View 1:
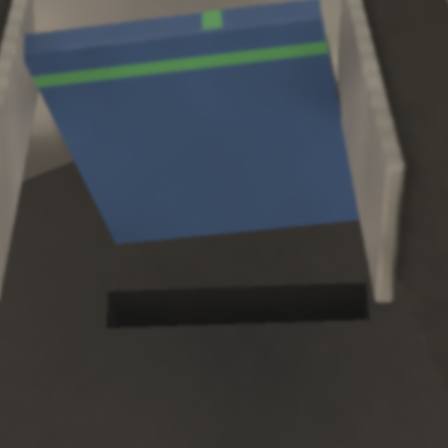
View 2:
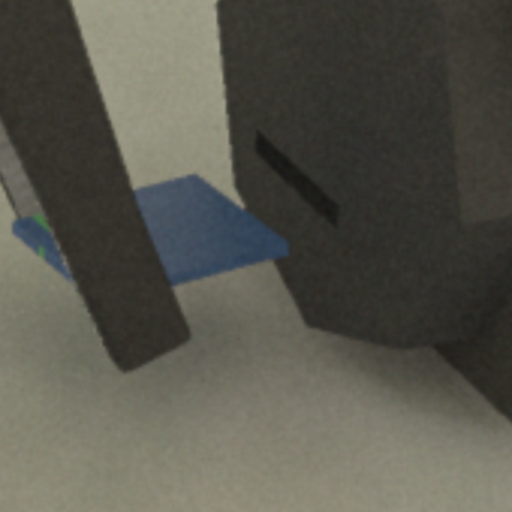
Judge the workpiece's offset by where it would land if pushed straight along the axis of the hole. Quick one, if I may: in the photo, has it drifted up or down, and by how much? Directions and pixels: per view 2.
Down, 3.7 mm
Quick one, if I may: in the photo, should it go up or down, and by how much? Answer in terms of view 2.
Up, 3.7 mm
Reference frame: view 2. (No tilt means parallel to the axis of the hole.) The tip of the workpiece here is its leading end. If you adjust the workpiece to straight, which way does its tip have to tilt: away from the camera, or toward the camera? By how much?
Toward the camera, 6 degrees
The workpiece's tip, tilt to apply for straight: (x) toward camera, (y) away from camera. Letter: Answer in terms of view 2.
x
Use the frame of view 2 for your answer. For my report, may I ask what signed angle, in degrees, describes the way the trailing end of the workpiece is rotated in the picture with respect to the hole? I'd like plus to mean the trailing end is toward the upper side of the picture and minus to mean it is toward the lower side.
-4°
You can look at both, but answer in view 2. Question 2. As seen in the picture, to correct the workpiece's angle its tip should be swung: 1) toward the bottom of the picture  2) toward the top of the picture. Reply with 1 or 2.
1
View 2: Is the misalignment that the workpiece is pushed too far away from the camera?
Yes
